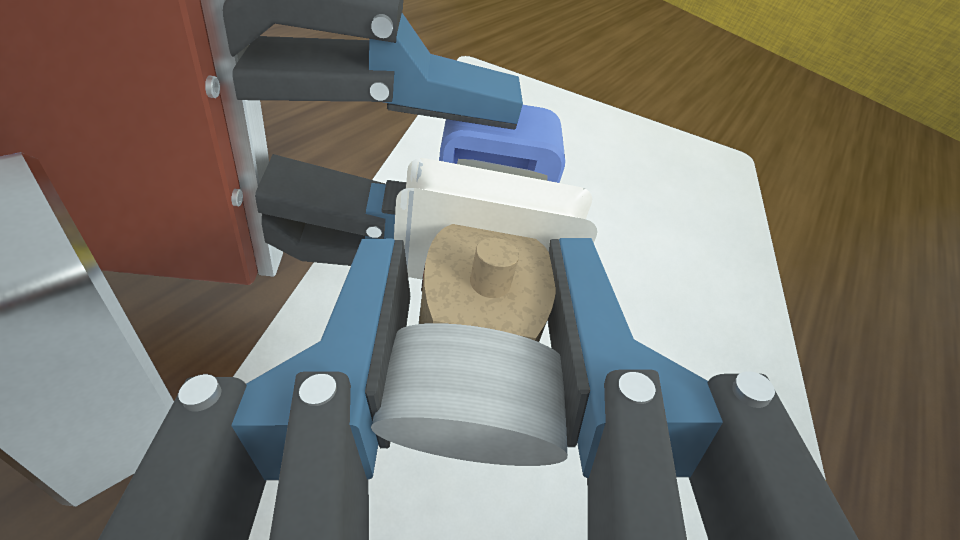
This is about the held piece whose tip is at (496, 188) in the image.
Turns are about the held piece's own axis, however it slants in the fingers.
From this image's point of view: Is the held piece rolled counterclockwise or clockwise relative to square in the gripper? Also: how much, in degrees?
Clockwise, 9°
